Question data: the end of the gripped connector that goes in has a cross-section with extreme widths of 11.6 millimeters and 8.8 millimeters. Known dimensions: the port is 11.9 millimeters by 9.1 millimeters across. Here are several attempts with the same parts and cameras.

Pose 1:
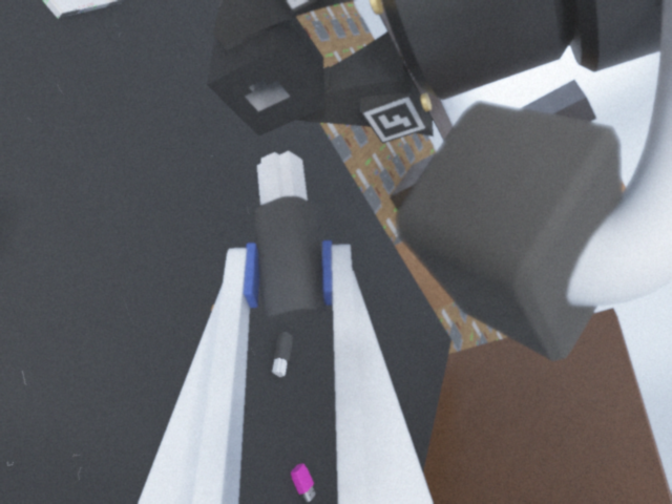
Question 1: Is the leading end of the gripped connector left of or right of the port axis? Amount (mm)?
Right, 5 mm
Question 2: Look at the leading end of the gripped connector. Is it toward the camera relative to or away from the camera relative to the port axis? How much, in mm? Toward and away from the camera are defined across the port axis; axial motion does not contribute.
Away, 6 mm
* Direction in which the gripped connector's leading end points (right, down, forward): [-0.13, -0.94, 0.31]
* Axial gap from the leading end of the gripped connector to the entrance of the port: 20 mm

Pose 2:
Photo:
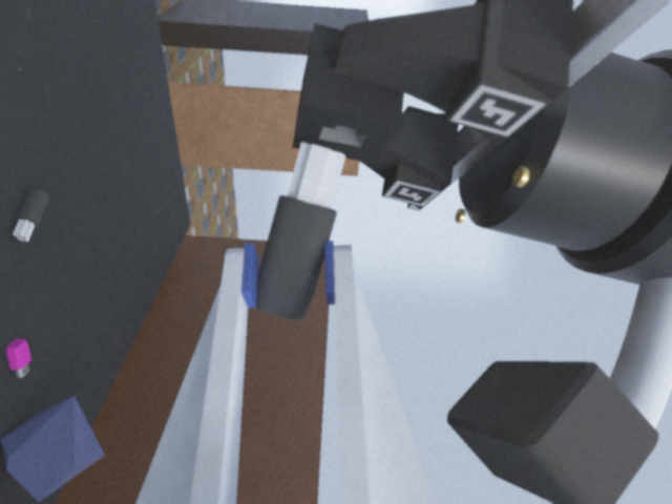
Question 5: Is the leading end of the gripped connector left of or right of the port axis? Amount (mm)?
Left, 5 mm
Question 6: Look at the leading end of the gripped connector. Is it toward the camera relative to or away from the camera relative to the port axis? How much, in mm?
Toward, 1 mm
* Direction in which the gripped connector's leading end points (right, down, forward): [0.28, -0.95, -0.11]
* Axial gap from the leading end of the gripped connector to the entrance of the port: 5 mm

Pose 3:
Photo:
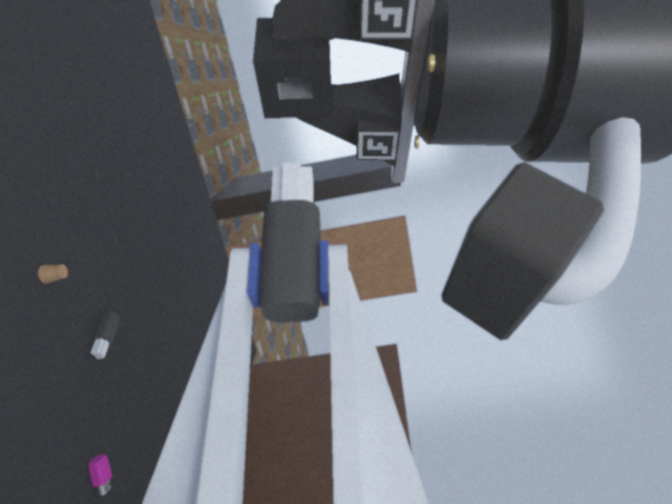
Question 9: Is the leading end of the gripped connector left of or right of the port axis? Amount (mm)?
0 mm
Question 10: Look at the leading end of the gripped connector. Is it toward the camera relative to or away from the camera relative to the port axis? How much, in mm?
0 mm
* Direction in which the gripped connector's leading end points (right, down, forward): [-0.03, -0.86, 0.51]
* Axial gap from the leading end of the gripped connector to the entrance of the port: 37 mm

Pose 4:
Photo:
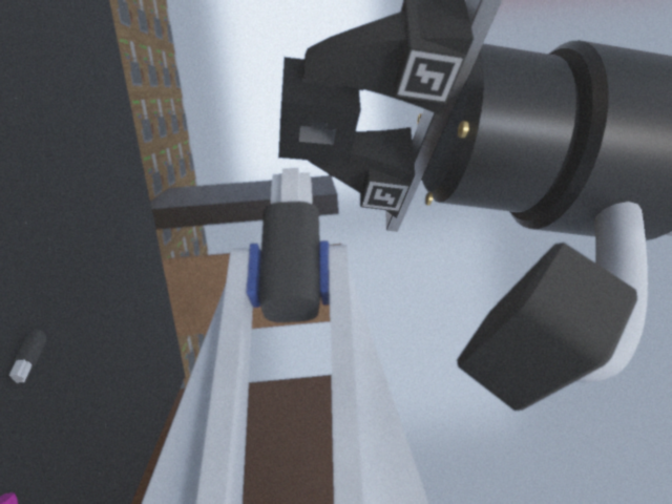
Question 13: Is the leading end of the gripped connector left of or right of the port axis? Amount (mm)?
Left, 8 mm
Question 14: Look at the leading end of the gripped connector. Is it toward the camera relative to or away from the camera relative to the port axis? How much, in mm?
Toward, 1 mm
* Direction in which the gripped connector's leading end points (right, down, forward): [-0.04, -0.81, 0.58]
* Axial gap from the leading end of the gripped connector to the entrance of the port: 21 mm

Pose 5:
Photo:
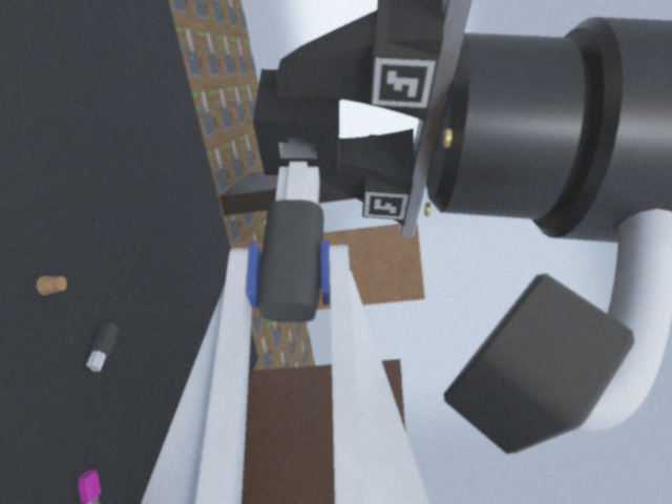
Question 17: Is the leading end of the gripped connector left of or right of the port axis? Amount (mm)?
Right, 1 mm
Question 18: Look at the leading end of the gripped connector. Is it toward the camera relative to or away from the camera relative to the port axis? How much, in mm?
Toward, 1 mm
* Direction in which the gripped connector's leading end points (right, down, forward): [0.03, -0.86, 0.51]
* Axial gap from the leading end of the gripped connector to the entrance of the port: 10 mm

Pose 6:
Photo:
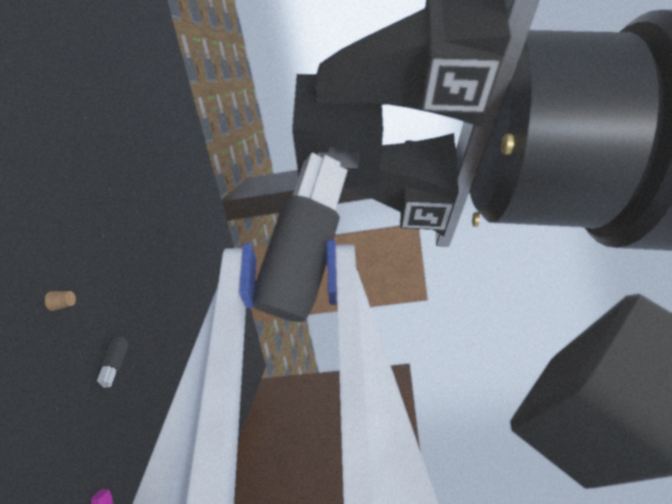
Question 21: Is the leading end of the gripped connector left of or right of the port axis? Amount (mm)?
Left, 4 mm
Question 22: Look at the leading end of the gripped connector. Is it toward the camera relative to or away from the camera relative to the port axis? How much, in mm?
0 mm
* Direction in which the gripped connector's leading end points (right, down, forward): [0.26, -0.91, 0.32]
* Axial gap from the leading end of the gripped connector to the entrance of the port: 2 mm
